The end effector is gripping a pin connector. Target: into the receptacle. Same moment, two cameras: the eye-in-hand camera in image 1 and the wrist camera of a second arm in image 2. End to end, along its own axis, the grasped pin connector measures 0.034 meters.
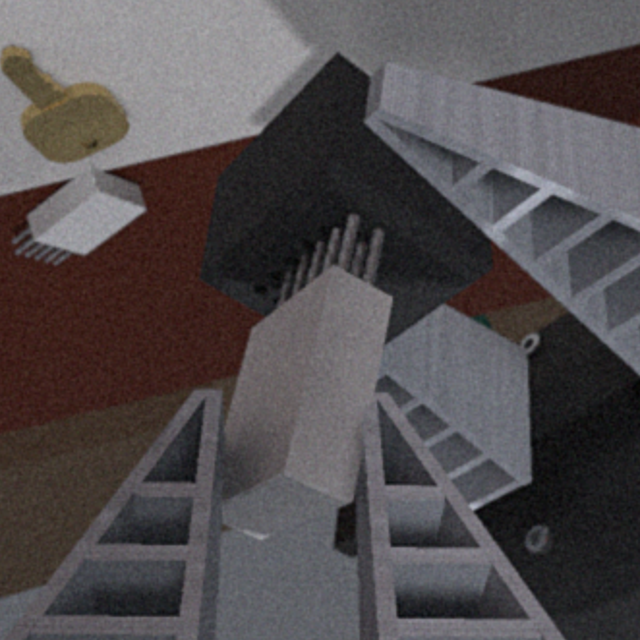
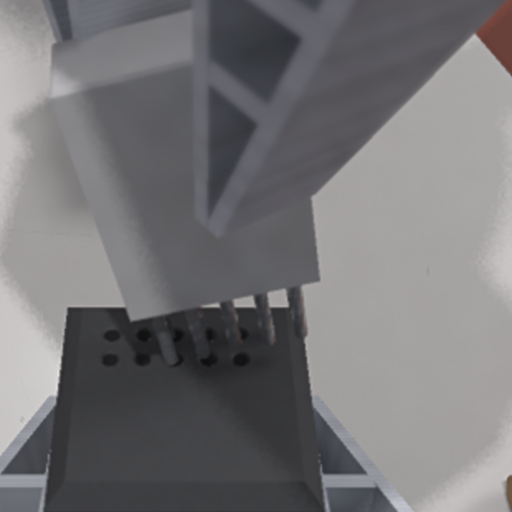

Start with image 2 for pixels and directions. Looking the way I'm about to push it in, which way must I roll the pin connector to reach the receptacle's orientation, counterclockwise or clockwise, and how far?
Clockwise, 5°.
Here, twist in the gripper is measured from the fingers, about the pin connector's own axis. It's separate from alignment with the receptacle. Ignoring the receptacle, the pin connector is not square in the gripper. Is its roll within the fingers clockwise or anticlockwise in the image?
Clockwise
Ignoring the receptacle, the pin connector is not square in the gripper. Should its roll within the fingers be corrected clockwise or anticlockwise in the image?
Anticlockwise
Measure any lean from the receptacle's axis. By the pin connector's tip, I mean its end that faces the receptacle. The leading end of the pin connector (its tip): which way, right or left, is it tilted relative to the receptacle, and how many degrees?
Right, 12°
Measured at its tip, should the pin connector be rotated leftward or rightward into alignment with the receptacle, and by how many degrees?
Leftward, 12°
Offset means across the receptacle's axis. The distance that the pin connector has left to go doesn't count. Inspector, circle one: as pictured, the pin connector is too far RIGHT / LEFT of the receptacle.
Right
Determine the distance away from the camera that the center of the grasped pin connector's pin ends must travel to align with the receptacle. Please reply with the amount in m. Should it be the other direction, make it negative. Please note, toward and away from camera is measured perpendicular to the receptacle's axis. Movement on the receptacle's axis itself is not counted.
0.000
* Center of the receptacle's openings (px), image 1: x=303, y=268
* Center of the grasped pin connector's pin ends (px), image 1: x=333, y=251
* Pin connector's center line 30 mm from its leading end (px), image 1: x=280, y=474
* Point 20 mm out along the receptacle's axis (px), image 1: x=291, y=394
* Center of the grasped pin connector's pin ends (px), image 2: x=234, y=335
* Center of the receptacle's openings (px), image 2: x=175, y=346
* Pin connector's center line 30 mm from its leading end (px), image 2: x=176, y=87
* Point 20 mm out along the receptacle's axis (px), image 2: x=174, y=201
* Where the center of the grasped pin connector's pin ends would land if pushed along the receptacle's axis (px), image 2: x=233, y=345
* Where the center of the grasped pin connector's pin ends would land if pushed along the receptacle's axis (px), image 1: x=334, y=241
